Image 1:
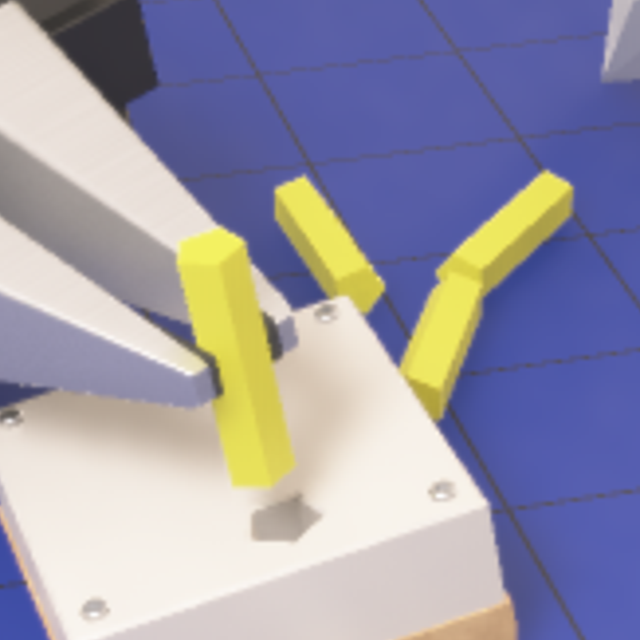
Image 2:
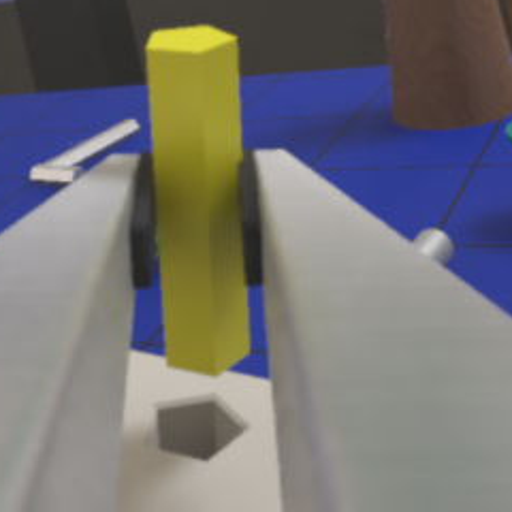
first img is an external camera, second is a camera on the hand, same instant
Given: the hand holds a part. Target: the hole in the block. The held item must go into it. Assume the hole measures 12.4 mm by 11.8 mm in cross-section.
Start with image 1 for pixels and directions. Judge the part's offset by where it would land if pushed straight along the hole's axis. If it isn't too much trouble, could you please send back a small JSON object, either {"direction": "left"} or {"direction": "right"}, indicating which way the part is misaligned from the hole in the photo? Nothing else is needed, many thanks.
{"direction": "left"}
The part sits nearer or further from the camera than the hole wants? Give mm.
Nearer, 1 mm.
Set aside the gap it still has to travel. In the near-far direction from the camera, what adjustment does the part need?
Move it farther from the camera.
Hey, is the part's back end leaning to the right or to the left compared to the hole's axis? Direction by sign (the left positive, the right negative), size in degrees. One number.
0.2
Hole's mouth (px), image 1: (282, 518)
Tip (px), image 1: (261, 470)
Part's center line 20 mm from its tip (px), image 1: (235, 363)
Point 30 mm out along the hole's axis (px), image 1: (246, 361)
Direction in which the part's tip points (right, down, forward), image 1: [0.18, 0.80, 0.58]
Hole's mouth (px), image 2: (194, 425)
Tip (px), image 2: (205, 352)
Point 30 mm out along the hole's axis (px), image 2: (182, 207)
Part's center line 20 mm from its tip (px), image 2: (197, 204)
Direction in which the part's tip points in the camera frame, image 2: [0.06, 0.97, 0.24]
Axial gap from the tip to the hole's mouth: 10 mm
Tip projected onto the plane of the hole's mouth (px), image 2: (208, 425)
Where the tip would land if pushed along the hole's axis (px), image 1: (273, 524)
